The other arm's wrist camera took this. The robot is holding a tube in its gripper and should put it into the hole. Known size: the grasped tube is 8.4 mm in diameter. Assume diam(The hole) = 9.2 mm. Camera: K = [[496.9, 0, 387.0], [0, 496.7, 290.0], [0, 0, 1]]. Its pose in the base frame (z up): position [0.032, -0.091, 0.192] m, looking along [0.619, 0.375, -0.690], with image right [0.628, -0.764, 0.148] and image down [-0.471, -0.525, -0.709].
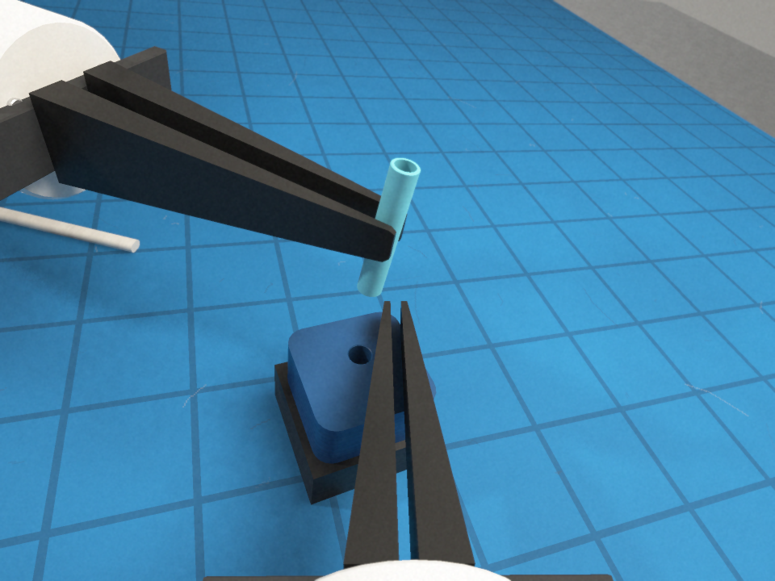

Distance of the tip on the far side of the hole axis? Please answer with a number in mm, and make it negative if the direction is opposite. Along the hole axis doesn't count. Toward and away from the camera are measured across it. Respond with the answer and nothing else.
-2.9
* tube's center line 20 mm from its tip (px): (383, 241)
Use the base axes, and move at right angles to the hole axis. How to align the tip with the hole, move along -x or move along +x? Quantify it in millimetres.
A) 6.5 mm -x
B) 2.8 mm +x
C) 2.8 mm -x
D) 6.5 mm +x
B
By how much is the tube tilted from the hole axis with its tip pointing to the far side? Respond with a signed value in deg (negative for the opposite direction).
-1
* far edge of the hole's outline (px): (361, 345)
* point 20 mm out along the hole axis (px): (366, 320)
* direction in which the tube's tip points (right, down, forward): [-0.23, 0.71, 0.67]
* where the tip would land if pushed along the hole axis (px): (357, 359)
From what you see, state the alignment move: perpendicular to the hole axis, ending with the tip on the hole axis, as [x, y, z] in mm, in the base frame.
[2.8, 0.9, 0.0]
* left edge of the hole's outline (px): (348, 352)
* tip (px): (369, 287)
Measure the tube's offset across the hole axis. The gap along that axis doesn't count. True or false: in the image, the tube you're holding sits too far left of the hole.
True
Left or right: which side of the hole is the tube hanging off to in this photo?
left
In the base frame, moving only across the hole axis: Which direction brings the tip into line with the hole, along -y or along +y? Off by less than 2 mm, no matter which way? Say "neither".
neither
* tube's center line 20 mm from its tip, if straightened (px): (377, 241)
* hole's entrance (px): (360, 354)
